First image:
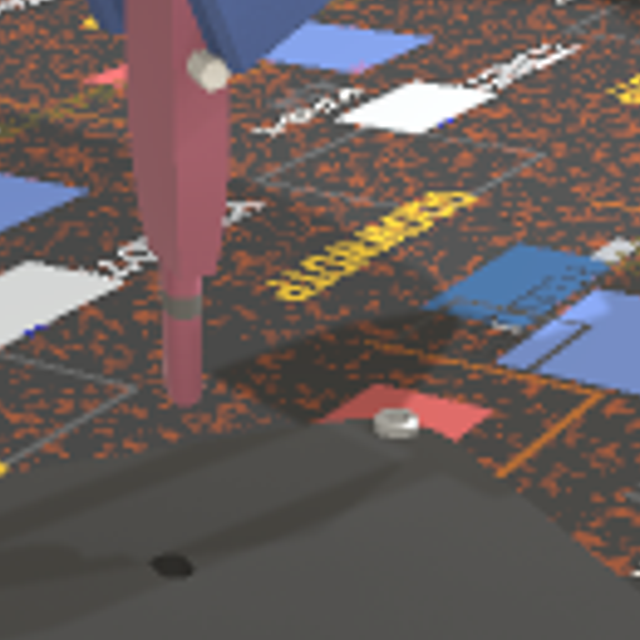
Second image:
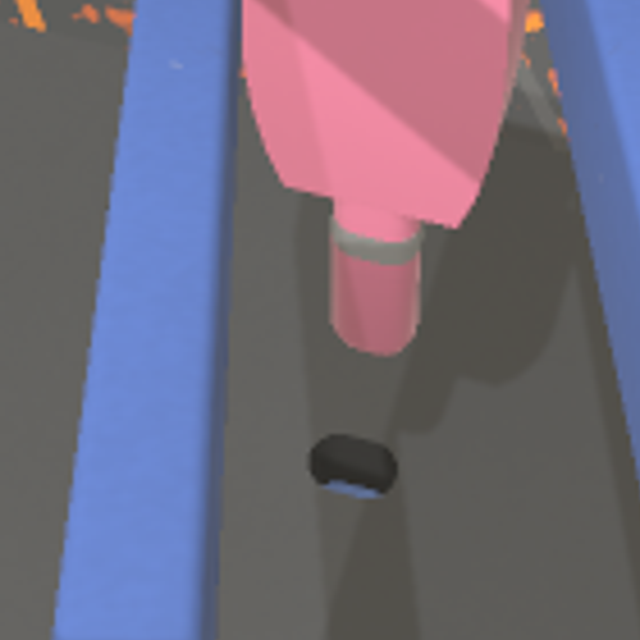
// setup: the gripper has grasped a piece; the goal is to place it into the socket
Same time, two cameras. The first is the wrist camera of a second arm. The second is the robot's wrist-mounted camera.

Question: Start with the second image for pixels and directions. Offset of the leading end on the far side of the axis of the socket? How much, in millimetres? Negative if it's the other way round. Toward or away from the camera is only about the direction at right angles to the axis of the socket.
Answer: -2.0
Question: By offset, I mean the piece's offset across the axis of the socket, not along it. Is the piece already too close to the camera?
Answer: Yes
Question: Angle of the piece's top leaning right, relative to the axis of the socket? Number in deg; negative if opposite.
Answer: -1
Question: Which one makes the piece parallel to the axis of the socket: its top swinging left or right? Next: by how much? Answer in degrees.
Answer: 1° right
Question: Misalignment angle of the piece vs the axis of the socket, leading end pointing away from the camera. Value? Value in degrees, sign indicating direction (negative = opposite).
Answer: -2
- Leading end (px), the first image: (183, 398)
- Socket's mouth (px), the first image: (172, 566)
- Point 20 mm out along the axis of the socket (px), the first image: (172, 406)
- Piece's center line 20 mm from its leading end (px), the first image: (179, 223)
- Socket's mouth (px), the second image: (352, 465)
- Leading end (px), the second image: (373, 334)
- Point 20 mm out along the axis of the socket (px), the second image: (361, 309)
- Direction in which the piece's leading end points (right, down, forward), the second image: [0.00, 0.75, 0.66]
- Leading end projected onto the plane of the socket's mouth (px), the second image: (364, 492)
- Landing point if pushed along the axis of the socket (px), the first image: (183, 559)
